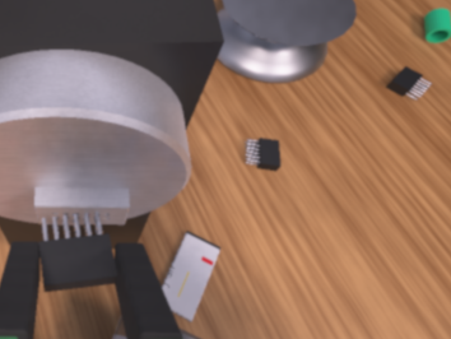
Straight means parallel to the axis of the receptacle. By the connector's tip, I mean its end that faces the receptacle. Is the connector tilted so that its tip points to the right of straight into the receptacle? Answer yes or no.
no
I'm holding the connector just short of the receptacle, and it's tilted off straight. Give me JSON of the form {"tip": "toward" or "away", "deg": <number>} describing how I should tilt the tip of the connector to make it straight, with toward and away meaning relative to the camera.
{"tip": "toward", "deg": 4}
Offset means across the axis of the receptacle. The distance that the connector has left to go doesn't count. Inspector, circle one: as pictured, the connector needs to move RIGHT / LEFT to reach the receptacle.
Right
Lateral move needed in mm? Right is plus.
3.8 mm
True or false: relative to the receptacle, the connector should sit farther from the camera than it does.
True
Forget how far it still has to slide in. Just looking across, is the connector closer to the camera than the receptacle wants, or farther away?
closer
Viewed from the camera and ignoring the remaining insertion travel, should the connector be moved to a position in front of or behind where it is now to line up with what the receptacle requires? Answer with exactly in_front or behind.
behind
